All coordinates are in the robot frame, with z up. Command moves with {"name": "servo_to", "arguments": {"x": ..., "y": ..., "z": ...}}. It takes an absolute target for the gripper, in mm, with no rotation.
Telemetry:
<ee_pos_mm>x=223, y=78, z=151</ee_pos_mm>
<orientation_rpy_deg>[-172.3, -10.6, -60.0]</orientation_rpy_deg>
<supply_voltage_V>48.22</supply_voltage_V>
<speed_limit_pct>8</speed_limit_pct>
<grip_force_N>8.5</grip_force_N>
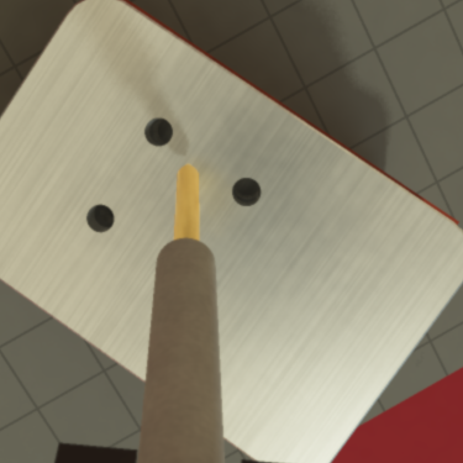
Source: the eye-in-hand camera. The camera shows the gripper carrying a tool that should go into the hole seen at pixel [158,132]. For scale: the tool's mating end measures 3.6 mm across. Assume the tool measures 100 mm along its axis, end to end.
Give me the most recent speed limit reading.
8%
